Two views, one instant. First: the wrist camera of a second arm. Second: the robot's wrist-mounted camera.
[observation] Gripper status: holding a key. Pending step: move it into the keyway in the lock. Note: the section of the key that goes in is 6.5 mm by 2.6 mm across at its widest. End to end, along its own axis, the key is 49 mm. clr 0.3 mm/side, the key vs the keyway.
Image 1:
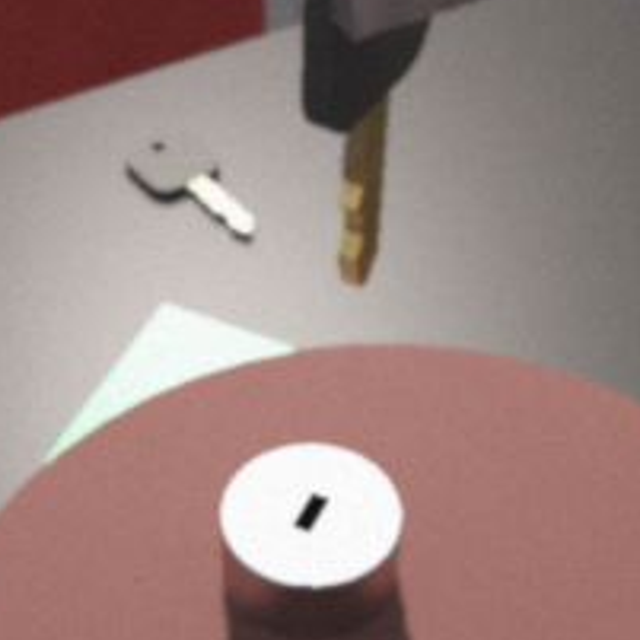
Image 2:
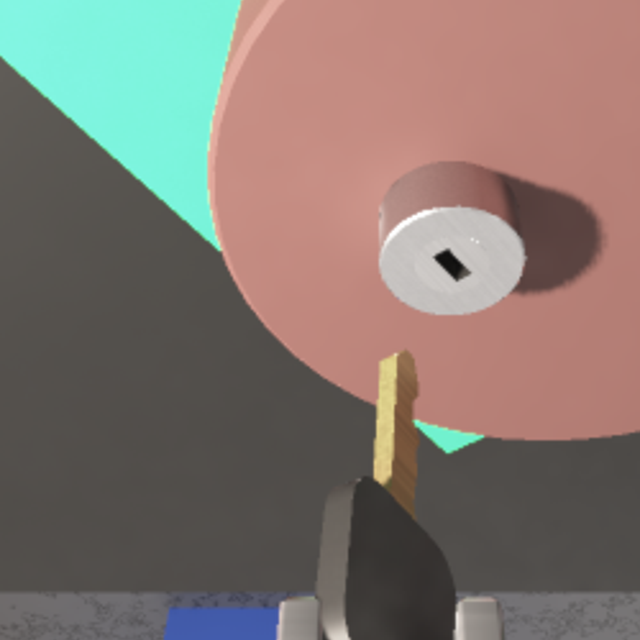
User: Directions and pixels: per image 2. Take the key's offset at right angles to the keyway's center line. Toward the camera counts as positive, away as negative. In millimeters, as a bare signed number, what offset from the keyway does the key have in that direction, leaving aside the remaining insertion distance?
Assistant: 10.7
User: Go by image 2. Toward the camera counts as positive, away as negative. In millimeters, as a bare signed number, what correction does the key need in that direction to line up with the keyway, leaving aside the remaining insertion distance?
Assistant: -10.7
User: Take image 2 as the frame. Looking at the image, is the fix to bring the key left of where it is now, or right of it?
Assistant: The fix is to bring it right.
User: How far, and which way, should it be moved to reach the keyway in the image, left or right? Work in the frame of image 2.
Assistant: 8.1 mm right
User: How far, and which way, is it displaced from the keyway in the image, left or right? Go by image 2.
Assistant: 8.1 mm left
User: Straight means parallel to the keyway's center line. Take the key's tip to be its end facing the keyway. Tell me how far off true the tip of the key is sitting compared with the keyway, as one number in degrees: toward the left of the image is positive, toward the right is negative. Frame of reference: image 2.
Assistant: -2°
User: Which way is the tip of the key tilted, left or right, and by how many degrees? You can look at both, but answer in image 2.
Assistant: Right, 2 degrees
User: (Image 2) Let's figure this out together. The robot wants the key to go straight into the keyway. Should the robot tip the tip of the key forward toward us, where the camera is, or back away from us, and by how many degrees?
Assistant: Forward toward us, 2 degrees.
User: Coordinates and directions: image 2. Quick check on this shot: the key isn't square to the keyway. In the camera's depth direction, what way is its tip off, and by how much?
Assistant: Away from the camera, 2°
